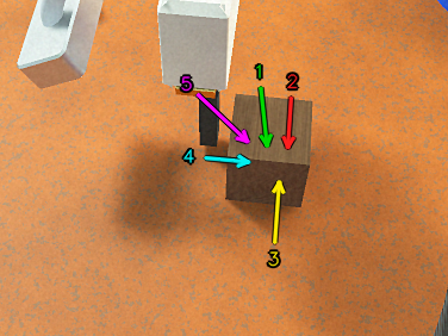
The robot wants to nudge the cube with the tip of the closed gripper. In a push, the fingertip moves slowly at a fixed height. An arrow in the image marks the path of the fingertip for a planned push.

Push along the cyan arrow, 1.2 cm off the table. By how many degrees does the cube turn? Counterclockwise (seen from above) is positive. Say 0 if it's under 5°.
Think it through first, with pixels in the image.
The push goes from (205, 158) to (248, 161).
In the image, it goes mostly right.
The center of mass is at (268, 151). Projected to the push's height, it's at (266, 162).
The push's line passes through the center of mass.
Pushing right, through the center of mass, slides it with almost no turn.
Answer: 0
